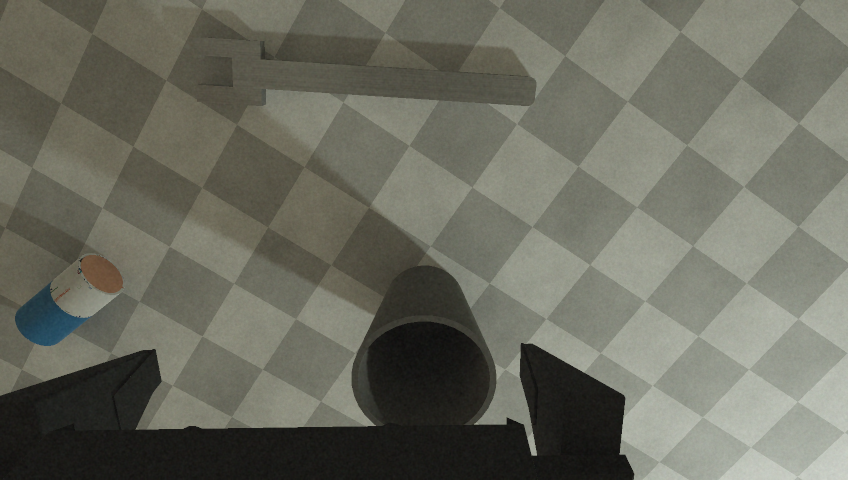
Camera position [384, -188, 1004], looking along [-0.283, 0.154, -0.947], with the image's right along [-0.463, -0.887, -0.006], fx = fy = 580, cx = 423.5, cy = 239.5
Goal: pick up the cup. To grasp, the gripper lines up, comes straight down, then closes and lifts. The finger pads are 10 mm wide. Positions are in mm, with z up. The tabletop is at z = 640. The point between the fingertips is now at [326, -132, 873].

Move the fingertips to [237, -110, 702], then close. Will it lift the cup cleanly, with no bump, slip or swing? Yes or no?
Yes

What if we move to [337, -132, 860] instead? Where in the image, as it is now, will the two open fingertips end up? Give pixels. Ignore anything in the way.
[155, 308] and [495, 302]

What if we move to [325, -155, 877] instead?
[226, 339] and [607, 333]

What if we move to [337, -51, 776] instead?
[86, 302] and [301, 298]
